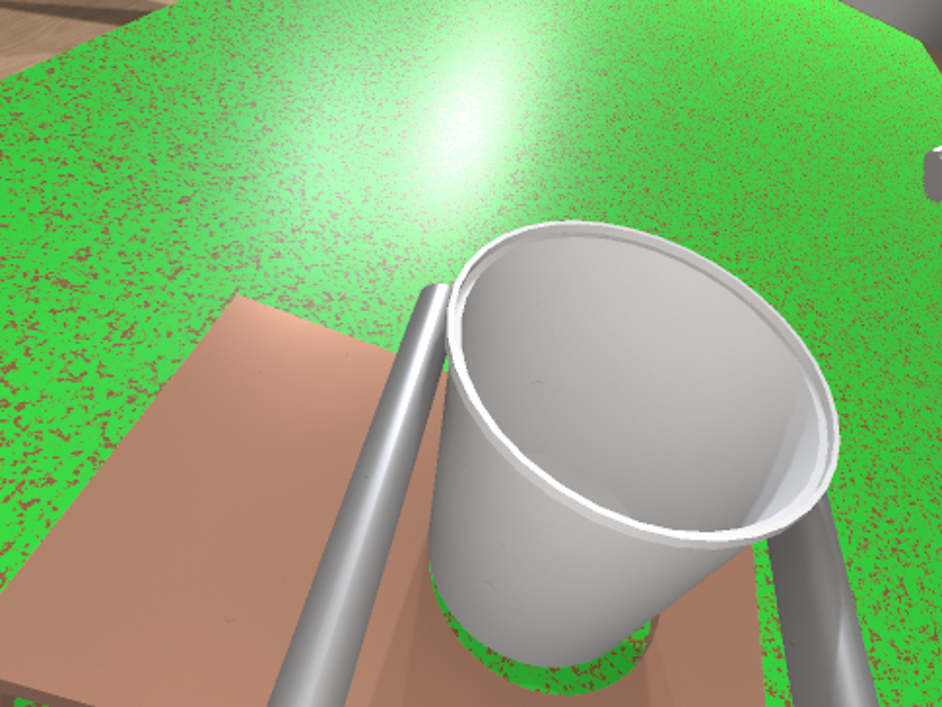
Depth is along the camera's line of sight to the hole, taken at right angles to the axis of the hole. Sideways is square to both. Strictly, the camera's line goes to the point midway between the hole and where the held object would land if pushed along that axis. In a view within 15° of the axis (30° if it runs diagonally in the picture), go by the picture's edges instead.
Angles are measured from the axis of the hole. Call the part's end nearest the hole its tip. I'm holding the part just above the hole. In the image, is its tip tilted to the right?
Yes
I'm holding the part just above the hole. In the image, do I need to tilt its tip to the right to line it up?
No
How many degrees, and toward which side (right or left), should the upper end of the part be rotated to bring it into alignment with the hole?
2° to the right
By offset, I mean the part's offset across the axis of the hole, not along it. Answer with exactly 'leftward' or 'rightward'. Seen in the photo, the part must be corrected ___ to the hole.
rightward
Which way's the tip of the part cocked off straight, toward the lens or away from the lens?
Away
